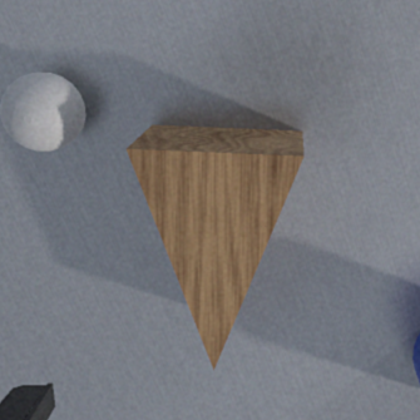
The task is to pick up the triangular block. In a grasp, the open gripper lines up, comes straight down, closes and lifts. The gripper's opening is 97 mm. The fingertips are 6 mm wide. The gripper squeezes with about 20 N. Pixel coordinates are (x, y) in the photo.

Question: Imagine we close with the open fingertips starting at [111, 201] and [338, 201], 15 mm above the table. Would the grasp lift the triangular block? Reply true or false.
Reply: true
